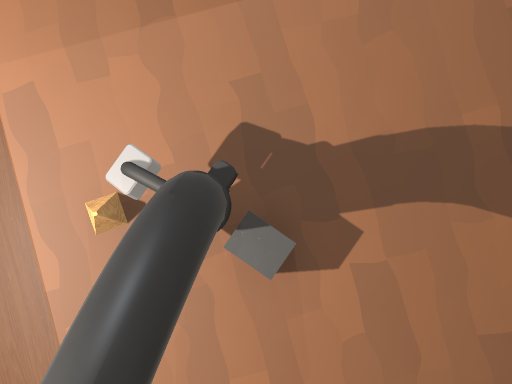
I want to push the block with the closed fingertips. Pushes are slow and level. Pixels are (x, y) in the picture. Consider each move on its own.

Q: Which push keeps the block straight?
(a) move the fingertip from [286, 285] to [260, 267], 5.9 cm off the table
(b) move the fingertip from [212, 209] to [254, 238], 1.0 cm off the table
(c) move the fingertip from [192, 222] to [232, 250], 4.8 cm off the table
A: (b)
